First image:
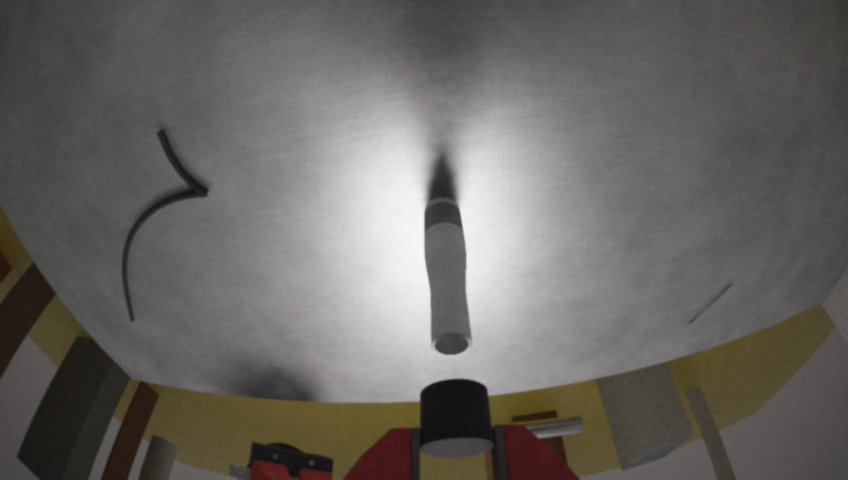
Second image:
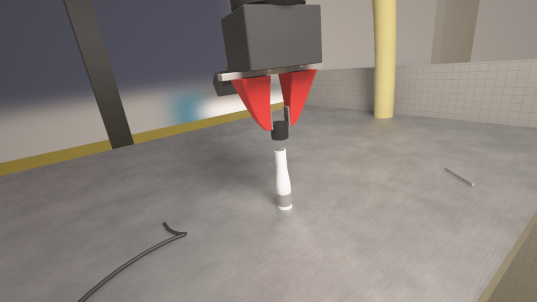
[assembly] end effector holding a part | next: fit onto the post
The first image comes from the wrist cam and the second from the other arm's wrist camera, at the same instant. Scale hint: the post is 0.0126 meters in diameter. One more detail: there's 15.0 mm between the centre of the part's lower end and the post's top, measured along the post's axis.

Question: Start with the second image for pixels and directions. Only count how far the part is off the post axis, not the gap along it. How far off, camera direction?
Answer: 2.4 mm too close to the camera.

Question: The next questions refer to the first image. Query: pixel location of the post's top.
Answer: [451, 345]

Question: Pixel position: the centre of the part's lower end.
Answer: [453, 393]

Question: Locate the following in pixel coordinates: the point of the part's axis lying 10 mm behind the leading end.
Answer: [455, 425]

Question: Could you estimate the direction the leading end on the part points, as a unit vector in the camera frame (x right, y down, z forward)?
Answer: [0.00, -0.63, 0.77]

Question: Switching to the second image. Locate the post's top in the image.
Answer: [279, 149]

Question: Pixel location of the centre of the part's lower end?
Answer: [280, 137]

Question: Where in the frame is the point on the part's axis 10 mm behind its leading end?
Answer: [279, 128]

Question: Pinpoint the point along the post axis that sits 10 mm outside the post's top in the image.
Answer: [279, 141]

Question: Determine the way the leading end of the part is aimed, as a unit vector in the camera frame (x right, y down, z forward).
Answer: [0.08, 0.93, 0.37]

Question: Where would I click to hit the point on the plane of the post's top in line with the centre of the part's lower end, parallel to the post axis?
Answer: [281, 150]

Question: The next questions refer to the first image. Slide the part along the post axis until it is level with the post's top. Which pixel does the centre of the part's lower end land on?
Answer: [451, 350]

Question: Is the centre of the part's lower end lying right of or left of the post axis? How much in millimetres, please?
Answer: 0.2 mm left
